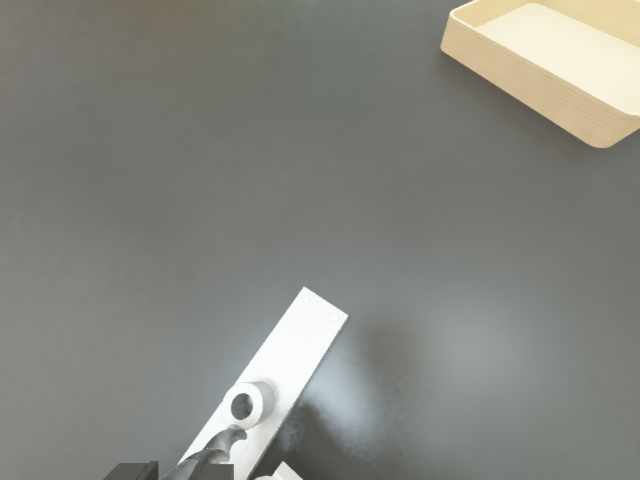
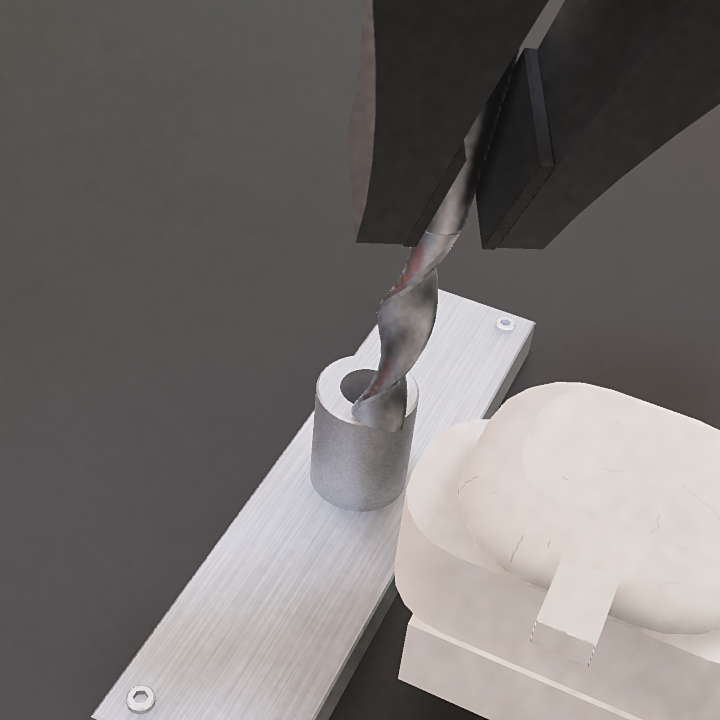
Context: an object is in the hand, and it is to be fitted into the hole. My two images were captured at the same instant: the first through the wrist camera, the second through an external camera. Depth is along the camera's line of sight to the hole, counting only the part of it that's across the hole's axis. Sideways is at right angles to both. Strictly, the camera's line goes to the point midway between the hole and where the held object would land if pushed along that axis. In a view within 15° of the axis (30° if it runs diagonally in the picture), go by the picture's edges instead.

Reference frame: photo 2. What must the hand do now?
Tilt the object's back end 6 degrees left and 3 degrees to the far side, pivoting on its leading end. Shift the object 2 mm left and 9 mm to the far side. Then push it straight in.
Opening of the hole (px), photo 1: (241, 406)
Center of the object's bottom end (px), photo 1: (237, 432)
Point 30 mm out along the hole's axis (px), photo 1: (210, 415)
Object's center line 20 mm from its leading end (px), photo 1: (221, 448)
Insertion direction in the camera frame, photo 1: [0.08, 0.45, 0.89]
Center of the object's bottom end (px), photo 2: (376, 419)
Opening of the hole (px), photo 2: (368, 388)
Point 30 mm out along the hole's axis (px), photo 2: (384, 250)
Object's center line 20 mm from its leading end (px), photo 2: (399, 336)
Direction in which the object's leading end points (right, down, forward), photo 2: [-0.17, 0.69, 0.70]
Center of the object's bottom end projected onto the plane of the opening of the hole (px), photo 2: (375, 423)
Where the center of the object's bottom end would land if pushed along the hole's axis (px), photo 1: (238, 431)
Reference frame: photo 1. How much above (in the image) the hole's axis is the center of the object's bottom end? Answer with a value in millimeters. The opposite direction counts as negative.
-8
